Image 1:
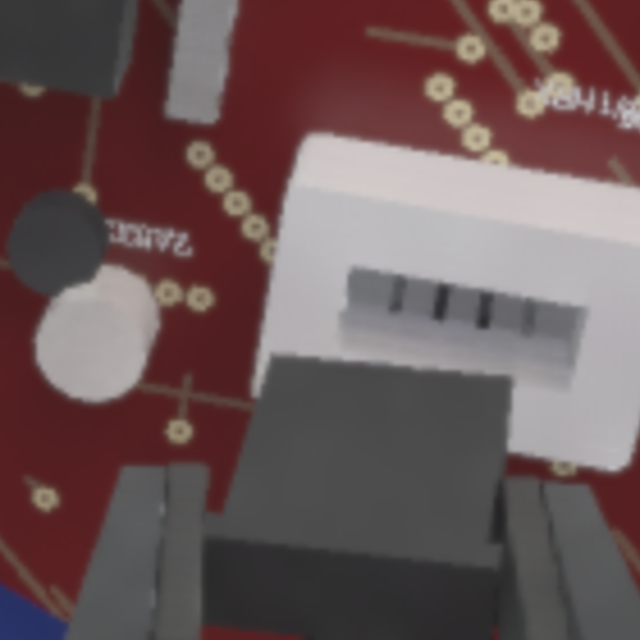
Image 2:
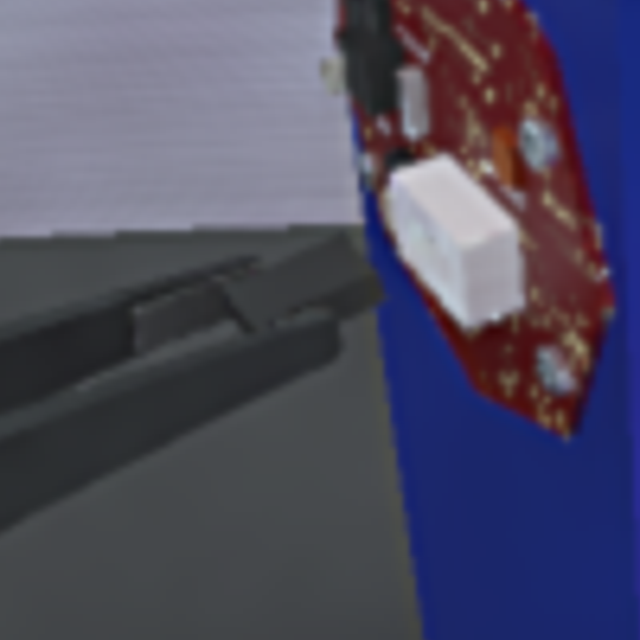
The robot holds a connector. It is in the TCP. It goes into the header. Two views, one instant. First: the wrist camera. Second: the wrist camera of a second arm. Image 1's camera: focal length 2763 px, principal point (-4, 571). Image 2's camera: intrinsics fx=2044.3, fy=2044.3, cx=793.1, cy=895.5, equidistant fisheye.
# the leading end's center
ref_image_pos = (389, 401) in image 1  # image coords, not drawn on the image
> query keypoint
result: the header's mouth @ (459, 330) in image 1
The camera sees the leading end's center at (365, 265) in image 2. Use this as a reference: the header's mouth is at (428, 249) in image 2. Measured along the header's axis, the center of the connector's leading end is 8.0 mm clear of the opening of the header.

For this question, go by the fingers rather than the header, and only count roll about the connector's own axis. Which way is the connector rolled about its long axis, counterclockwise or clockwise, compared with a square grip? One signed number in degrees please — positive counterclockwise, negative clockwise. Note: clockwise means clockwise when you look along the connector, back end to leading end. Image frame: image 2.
1

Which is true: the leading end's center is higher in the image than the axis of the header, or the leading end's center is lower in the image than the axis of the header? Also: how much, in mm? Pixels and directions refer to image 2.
higher, 0.8 mm

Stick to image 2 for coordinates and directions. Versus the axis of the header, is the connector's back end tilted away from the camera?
yes

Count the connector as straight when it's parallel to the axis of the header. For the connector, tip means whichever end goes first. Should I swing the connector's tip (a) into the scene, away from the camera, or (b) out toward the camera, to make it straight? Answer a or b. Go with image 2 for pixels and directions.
a

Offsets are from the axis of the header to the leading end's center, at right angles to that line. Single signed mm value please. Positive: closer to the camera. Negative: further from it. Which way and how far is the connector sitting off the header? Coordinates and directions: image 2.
-3.2

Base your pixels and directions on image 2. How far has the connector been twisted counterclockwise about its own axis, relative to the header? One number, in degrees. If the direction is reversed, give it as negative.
6

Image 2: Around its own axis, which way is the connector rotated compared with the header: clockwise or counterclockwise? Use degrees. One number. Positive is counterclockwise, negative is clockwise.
6

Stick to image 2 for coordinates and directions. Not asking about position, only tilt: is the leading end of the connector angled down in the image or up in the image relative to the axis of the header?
up

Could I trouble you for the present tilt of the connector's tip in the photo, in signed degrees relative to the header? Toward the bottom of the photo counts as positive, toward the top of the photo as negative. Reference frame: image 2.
-5°
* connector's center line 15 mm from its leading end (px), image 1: (353, 560)
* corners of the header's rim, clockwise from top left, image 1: (349, 265), (588, 308), (568, 394), (334, 351)
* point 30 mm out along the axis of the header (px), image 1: (421, 592)
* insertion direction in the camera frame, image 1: [0.20, -0.49, 0.85]
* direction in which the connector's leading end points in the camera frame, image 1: [0.23, -0.58, 0.78]
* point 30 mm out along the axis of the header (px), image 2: (219, 327)
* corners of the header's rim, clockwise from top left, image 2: (405, 210), (448, 257), (451, 290), (409, 242)
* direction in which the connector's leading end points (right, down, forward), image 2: [0.85, -0.47, 0.24]
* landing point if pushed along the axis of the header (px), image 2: (419, 246)
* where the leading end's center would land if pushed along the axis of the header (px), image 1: (401, 339)

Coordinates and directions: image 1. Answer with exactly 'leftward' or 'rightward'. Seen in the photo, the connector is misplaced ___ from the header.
leftward

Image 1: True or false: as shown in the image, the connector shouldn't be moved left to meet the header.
True
